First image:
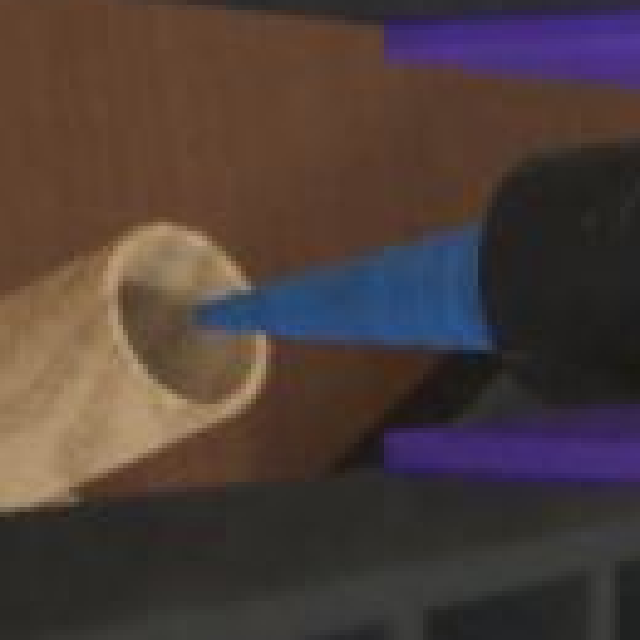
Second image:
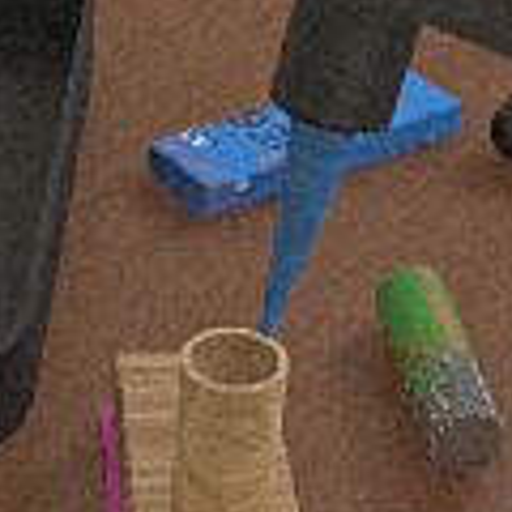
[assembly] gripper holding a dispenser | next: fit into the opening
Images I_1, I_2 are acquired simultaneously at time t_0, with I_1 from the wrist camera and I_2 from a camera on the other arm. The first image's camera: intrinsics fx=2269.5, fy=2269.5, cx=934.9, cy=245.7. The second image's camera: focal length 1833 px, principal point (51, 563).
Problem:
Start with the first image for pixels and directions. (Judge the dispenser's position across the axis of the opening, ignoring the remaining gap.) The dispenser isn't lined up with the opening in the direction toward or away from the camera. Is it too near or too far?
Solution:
Too near

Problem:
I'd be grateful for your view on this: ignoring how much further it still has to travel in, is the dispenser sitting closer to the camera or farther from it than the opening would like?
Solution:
closer

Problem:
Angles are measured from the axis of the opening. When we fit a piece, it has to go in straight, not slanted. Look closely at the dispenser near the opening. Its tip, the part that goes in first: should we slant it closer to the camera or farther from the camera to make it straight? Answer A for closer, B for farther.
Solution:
A

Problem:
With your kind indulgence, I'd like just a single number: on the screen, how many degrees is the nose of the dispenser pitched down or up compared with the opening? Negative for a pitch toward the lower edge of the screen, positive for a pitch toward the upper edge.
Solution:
+14°

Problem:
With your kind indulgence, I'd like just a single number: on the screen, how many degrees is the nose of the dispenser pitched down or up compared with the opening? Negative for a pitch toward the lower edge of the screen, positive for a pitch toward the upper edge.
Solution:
+14°
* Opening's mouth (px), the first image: (188, 320)
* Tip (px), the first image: (204, 316)
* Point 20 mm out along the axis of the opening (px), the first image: (376, 230)
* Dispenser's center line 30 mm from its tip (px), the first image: (509, 285)
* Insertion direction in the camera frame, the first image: [-0.84, 0.35, 0.42]
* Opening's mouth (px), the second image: (234, 359)
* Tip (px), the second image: (264, 333)
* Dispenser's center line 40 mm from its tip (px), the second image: (339, 73)
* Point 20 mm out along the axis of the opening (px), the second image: (246, 246)
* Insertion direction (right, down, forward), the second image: [-0.02, 0.74, 0.68]
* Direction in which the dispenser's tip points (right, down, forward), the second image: [-0.20, 0.84, 0.50]
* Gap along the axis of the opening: 5.3 mm
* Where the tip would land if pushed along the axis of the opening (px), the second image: (261, 362)
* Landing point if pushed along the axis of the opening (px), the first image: (156, 339)

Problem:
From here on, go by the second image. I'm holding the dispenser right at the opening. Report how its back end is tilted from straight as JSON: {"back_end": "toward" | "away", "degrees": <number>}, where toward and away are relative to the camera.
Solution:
{"back_end": "away", "degrees": 13}

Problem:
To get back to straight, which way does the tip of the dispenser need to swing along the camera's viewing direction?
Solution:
Away from the camera
